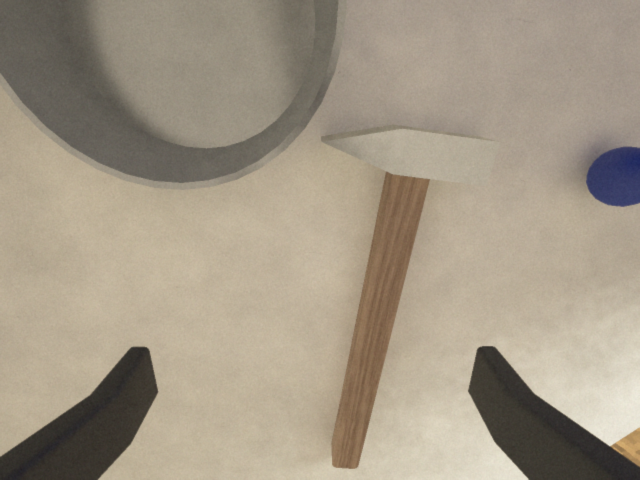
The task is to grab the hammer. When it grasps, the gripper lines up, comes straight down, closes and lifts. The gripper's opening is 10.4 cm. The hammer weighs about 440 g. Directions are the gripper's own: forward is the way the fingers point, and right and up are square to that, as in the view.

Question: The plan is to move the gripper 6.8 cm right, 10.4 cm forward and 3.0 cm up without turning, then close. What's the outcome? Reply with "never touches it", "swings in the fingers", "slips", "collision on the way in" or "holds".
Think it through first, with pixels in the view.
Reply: Open fingertips: (343, 195) and (527, 196)
Their height above the table: 3.3 cm
Way in: clear.
Between the pads: nothing. They close 0.8 cm short of it.
Answer: never touches it

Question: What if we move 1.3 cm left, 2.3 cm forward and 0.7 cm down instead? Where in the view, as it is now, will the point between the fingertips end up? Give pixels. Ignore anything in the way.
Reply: (281, 342)

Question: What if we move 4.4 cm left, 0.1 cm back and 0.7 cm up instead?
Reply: (174, 355)

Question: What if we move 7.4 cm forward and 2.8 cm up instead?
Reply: (314, 216)

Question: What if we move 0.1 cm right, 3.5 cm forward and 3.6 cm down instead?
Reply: (317, 378)

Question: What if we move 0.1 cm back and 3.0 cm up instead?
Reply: (314, 292)

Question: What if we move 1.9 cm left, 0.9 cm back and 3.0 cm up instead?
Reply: (243, 309)

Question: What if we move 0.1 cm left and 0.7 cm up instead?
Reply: (309, 353)

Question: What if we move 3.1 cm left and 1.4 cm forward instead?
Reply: (228, 344)
